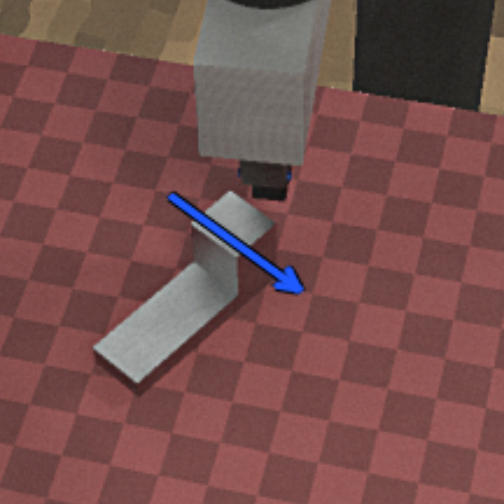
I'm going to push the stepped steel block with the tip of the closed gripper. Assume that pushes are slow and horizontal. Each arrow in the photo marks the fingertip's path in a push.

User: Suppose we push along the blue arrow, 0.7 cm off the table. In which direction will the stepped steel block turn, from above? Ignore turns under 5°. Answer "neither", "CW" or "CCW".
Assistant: CW
